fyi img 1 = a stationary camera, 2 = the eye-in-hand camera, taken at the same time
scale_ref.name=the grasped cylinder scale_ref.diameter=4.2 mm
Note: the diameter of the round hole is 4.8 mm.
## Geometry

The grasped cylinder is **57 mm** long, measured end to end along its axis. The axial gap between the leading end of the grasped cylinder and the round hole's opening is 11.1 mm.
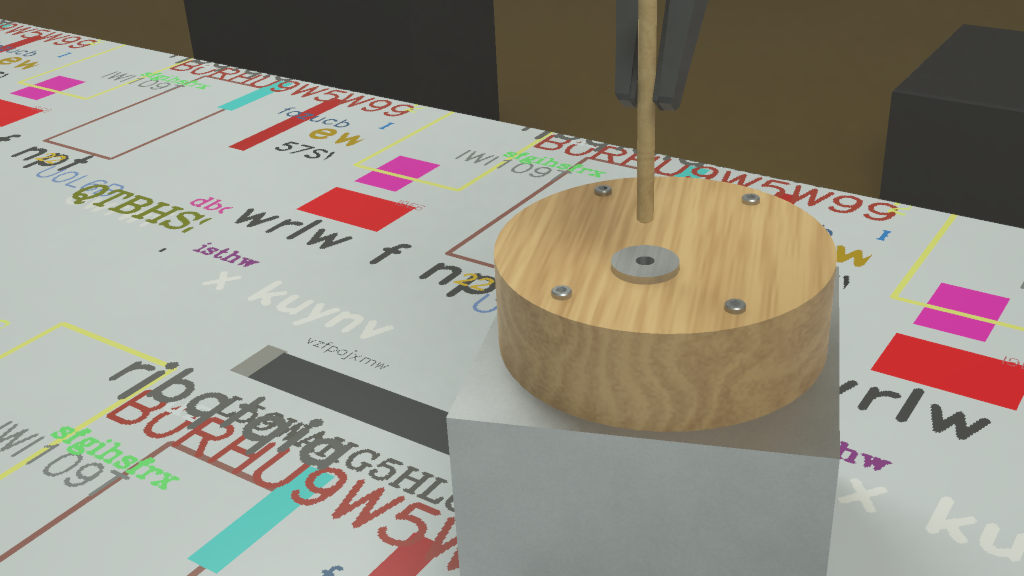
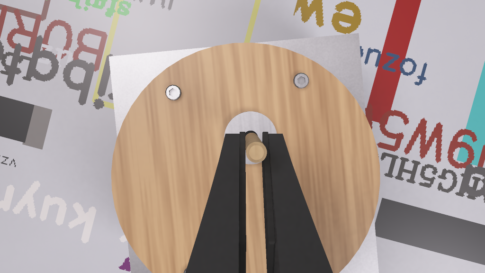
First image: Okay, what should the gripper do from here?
It's lined up and straight, so guide it straight in.

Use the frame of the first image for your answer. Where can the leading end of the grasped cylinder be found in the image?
(645, 220)

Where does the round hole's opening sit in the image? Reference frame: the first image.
(645, 260)

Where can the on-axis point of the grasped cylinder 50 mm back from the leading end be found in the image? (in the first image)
(647, 21)

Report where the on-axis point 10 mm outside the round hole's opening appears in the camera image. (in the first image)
(645, 224)

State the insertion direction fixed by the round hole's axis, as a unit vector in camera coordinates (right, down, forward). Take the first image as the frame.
[0.04, 0.87, 0.49]

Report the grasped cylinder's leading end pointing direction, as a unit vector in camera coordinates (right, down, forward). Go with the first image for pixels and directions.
[0.04, 0.87, 0.49]

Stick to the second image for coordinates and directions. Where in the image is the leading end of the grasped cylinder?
(251, 139)

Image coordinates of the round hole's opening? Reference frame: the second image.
(250, 137)

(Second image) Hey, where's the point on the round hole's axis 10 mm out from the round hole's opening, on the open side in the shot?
(251, 139)

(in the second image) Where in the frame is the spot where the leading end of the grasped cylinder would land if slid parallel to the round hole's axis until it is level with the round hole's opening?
(251, 137)

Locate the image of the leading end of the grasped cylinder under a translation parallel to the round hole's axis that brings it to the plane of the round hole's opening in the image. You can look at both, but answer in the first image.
(644, 260)
